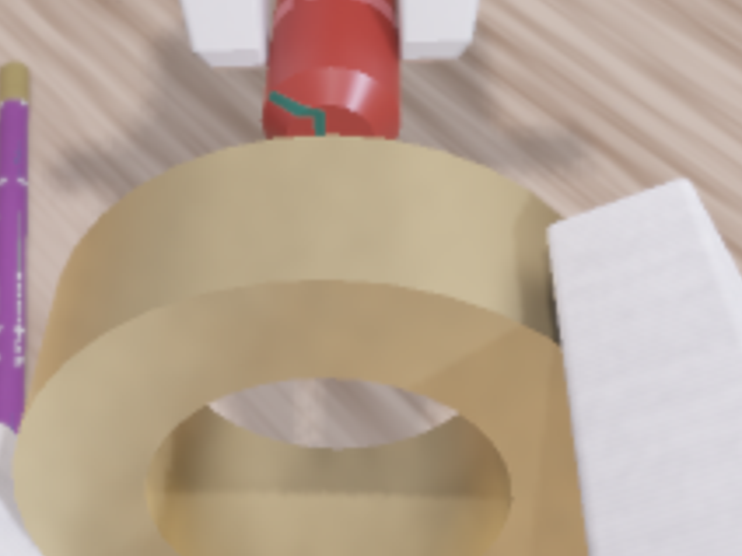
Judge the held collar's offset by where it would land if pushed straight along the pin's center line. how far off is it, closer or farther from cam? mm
closer, 2.5 mm
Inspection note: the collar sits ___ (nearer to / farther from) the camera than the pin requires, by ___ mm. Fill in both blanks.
Nearer to, 2.5 mm
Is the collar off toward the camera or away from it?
toward
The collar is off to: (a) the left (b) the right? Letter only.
b
